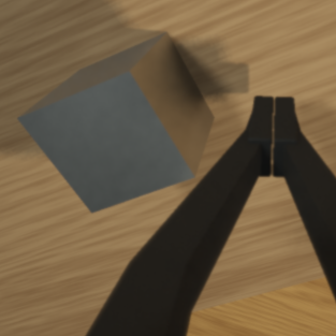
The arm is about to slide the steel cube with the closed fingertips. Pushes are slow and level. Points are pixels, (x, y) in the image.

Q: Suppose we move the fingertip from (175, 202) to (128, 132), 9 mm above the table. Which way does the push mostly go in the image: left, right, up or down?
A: up

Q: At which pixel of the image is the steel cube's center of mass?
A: (131, 117)

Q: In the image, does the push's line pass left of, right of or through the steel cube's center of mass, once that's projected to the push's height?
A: Left of it

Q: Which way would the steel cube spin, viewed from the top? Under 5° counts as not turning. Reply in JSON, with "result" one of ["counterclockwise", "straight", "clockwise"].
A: {"result": "clockwise"}
